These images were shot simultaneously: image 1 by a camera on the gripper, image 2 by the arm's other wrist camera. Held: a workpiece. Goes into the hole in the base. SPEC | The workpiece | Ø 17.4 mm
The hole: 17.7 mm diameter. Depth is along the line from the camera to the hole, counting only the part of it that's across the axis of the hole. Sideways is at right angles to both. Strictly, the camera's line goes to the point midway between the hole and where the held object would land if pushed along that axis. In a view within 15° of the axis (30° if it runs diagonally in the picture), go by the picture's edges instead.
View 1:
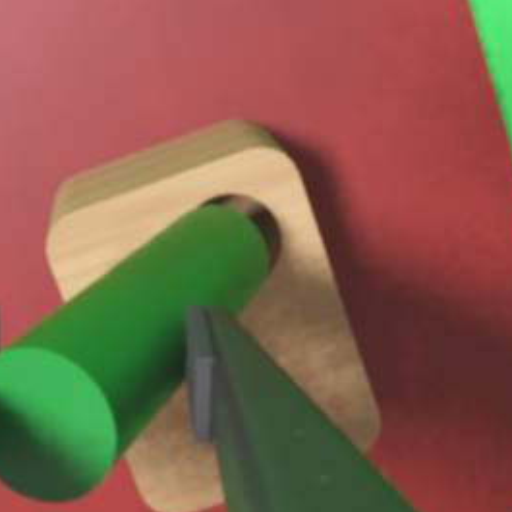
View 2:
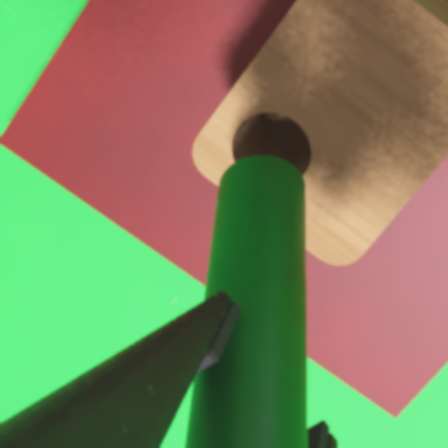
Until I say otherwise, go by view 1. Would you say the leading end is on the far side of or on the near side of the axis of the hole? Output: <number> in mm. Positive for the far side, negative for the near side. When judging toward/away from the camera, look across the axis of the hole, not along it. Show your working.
View 1: leading end at x=215, y=257, hole at x=230, y=243
View 2: leading end at x=262, y=188, hole at x=271, y=150
Let g be the gap along the axis, d the offset away from view 1's camera, and s the offset to the right in view 1
s ≈ -3.3 mm
In view 1 it looks 1.2 mm out along the axis: 0.3 g + 0.95 d + 0.03 s = 1.2
In view 2 it looks 7.2 mm out along the axis: 0.41 g - 0.91 d + 0.04 s = 7.2
Solving: g = 12.3 mm, d = -2.5 mm
Answer: -2.5

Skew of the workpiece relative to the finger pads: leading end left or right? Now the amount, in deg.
22° right

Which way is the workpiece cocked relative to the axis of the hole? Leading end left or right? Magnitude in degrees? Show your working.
Leading end at x=215, y=257
50 mm back along its center line: x=96, y=370
If it were straight, that would be at x=258, y=382
The difference has a component of 148.4 px left
At about 8.52 px/mm, that's 148.4 / 8.52 = 17.4 mm
Its back end leans asin(17.4 / 50) = 20° that way, so its leading end points right
Answer: 20° right
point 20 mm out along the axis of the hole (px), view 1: x=245, y=278
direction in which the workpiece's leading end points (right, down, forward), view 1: [0.37, -0.20, 0.90]
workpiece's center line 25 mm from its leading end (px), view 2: x=257, y=278
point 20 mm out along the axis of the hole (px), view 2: x=244, y=184
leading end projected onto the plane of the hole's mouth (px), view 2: x=277, y=167
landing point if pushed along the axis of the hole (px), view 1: x=208, y=237
